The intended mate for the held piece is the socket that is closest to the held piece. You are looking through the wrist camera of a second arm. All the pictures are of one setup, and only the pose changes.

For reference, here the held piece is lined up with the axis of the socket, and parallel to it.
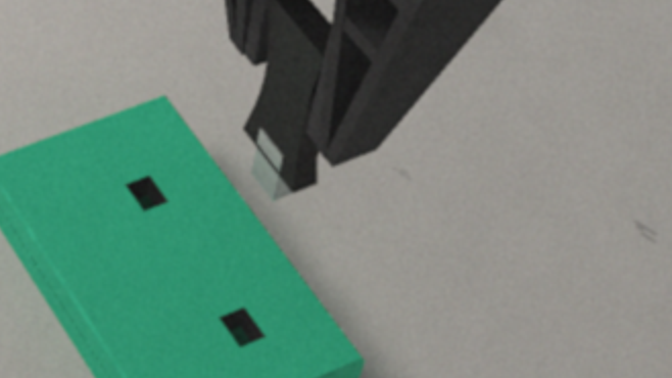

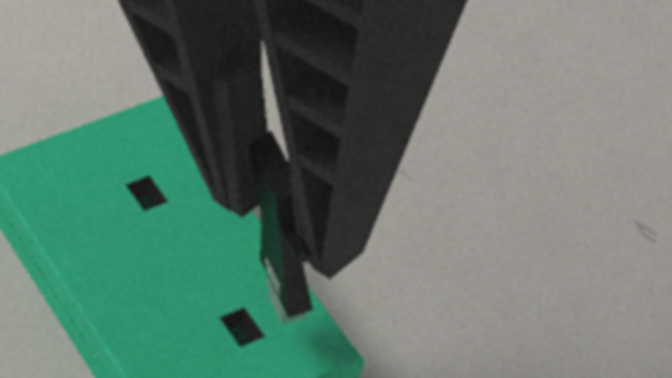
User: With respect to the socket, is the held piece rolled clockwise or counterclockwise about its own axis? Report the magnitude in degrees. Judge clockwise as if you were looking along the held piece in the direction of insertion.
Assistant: 13 deg clockwise
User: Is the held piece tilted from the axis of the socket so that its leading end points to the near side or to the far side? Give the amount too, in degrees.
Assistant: 1 deg to the near side
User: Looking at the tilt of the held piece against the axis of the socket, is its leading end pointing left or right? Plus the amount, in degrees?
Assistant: 13 deg right
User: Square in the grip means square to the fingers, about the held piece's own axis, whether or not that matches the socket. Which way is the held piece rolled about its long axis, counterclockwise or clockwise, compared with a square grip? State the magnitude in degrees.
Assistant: 25 deg clockwise
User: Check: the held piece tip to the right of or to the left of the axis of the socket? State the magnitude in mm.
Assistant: 5.1 mm right

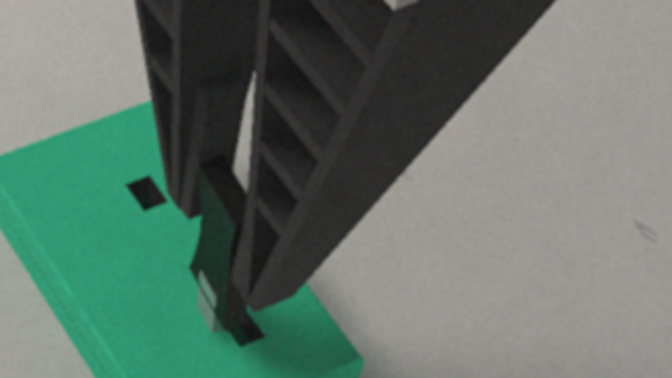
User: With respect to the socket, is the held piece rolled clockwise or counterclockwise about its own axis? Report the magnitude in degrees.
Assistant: 6 deg clockwise
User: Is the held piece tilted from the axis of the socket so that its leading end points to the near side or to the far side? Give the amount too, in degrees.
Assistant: 1 deg to the far side
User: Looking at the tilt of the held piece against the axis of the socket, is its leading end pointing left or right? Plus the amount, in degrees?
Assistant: 3 deg right
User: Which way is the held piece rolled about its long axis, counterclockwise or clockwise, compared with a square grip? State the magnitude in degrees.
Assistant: 6 deg clockwise
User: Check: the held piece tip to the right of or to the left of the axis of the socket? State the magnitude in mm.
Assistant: 3.5 mm left

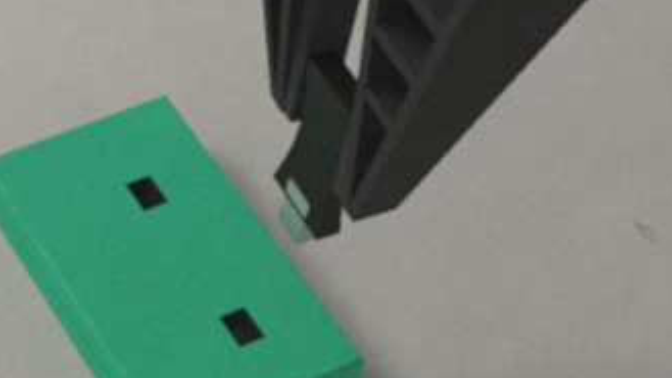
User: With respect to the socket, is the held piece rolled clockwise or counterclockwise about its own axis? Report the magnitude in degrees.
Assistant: 2 deg clockwise
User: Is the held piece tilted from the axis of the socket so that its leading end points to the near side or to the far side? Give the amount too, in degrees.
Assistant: 0 deg
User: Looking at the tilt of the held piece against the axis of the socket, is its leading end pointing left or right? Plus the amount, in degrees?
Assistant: 3 deg left
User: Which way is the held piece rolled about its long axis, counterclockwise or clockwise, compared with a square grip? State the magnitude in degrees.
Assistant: 3 deg counterclockwise
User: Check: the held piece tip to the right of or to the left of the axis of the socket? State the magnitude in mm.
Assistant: 4.0 mm right

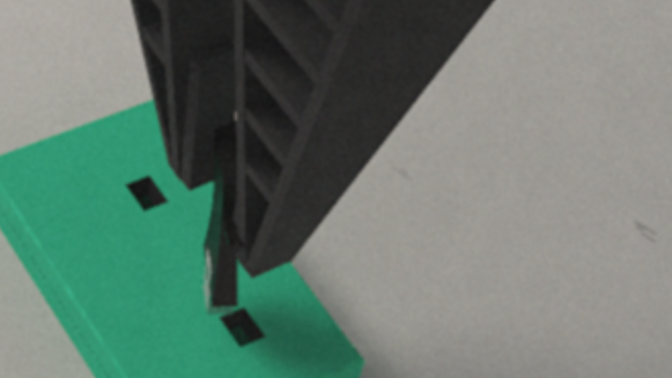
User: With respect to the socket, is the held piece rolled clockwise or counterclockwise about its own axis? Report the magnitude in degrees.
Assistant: 25 deg clockwise
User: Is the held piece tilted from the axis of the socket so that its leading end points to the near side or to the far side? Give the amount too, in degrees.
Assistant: 6 deg to the near side
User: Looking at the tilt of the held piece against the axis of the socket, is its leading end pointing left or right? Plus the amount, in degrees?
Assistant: 4 deg right
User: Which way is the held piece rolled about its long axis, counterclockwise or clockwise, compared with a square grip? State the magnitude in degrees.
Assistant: 25 deg clockwise
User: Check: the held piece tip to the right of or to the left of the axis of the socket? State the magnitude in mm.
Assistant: 3.7 mm left

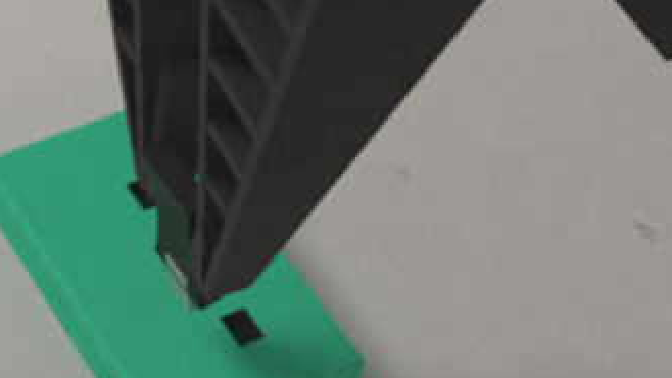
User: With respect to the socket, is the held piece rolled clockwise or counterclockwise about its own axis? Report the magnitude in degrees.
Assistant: 2 deg counterclockwise
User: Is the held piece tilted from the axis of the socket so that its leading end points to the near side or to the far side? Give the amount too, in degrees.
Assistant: 8 deg to the far side
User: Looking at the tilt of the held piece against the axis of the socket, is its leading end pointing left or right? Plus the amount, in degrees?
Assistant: 9 deg right
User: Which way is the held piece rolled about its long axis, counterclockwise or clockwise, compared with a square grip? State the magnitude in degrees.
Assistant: 7 deg counterclockwise
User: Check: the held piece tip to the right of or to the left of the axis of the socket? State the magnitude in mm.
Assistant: 7.1 mm left
